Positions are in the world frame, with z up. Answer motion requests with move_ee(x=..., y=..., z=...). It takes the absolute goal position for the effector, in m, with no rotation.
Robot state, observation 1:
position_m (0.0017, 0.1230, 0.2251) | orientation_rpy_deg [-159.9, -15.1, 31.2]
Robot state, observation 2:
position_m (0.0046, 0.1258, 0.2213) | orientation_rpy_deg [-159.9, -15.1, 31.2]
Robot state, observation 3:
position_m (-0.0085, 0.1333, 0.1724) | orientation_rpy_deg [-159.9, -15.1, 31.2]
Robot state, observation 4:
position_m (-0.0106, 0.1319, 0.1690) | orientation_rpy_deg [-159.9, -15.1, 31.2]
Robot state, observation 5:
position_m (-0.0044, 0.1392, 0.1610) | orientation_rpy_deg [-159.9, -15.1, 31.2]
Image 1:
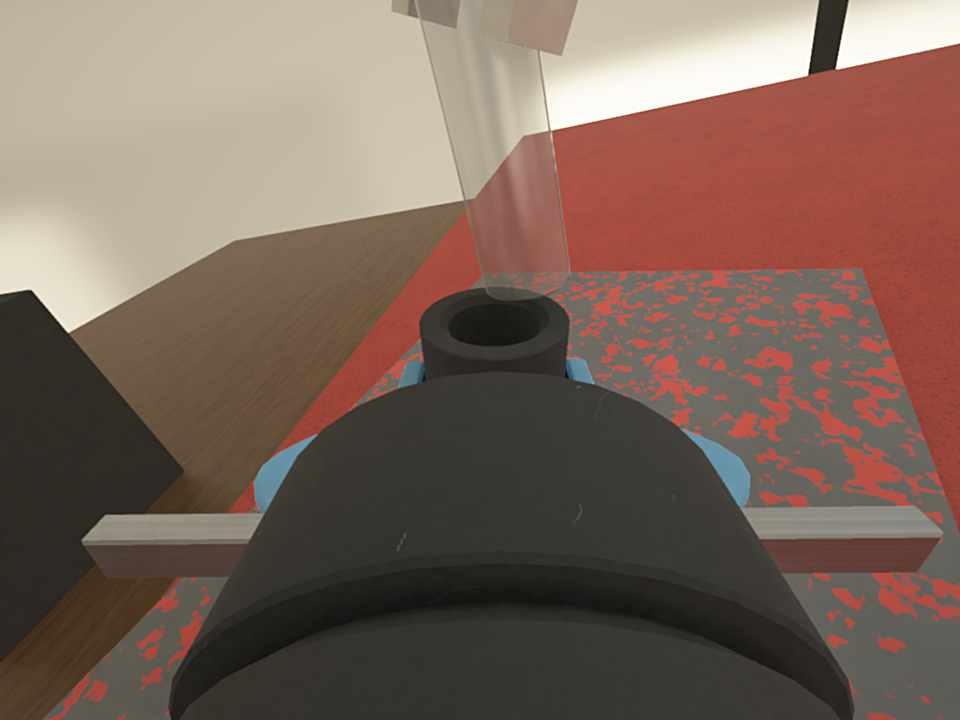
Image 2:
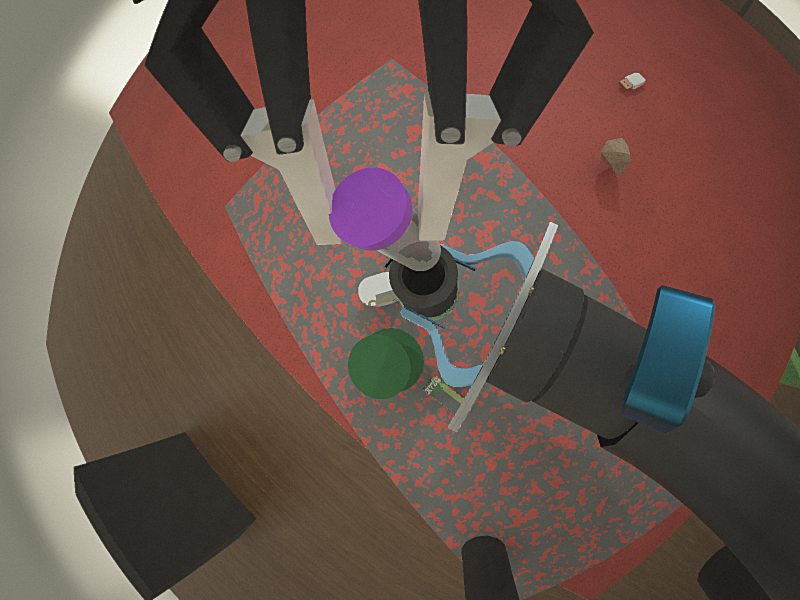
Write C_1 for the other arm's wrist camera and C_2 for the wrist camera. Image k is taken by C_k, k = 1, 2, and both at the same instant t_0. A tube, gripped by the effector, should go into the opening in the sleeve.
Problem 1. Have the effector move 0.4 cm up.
move_ee(x=-0.0044, y=0.1392, z=0.1650)
